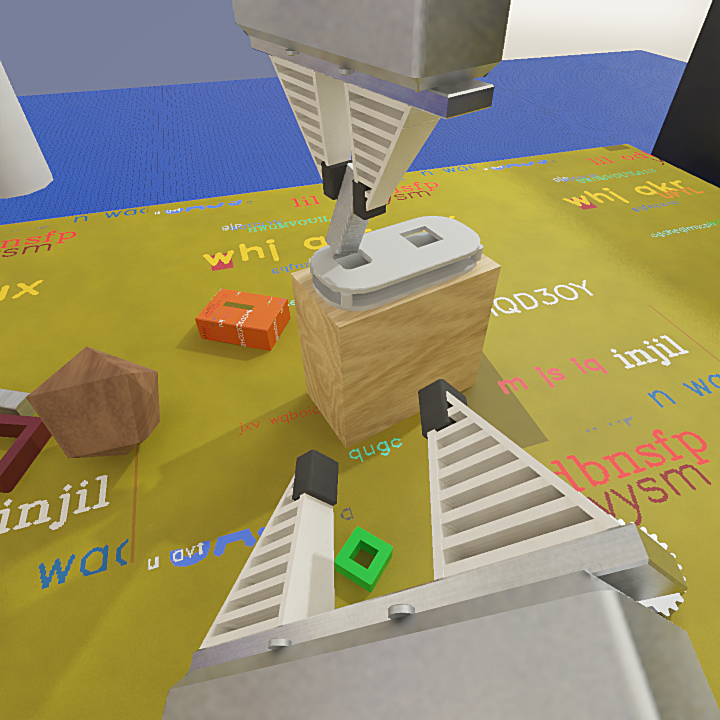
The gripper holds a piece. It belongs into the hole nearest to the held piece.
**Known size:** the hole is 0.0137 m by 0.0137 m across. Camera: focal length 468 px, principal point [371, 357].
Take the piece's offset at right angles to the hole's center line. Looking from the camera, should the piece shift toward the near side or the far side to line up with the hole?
Near side

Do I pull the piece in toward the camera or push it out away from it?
Pull it in toward the camera, 6.8 mm.

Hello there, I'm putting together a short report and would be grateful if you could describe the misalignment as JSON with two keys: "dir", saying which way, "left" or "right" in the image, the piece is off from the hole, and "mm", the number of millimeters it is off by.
{"dir": "left", "mm": 4.8}

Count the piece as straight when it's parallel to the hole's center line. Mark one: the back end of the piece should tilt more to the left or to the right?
left

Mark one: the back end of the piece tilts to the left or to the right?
right

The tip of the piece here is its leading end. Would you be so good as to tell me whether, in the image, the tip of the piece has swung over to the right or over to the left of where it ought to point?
It has swung 18° over to the left.
